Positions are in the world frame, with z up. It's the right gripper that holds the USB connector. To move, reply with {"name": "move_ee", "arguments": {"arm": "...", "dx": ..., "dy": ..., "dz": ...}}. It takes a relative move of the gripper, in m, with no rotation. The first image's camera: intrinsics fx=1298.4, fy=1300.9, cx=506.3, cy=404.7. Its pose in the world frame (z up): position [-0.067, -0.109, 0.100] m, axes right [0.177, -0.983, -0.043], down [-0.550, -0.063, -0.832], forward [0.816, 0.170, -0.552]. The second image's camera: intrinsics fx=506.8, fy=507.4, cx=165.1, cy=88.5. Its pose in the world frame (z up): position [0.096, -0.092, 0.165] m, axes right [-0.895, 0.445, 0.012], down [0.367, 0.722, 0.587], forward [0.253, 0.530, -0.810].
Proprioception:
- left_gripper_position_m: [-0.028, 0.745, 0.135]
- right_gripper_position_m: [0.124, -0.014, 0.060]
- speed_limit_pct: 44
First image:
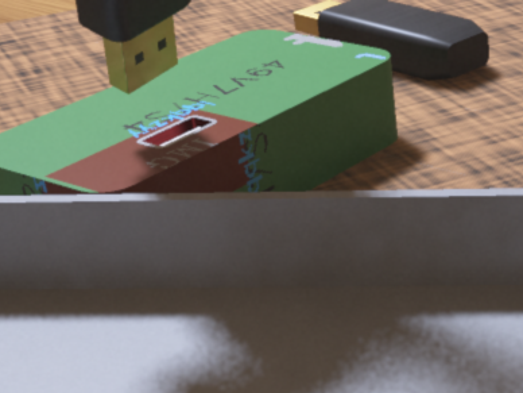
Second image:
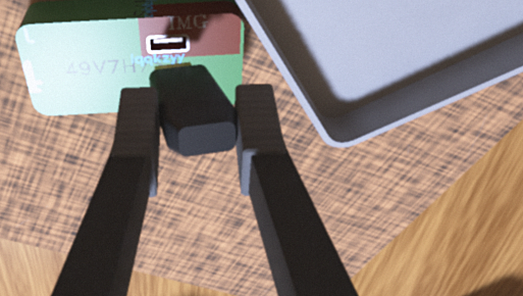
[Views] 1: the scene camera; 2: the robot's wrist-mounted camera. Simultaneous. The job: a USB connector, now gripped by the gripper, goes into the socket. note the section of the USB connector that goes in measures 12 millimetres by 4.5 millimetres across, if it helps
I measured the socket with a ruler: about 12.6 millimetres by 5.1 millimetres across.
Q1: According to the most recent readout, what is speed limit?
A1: 44%
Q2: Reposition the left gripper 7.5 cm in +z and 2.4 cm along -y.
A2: {"name": "move_ee", "arguments": {"arm": "left", "dx": 0.000, "dy": -0.024, "dz": 0.075}}
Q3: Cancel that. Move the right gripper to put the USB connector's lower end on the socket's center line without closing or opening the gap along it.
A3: {"name": "move_ee", "arguments": {"arm": "right", "dx": -0.001, "dy": -0.004, "dz": 0.000}}
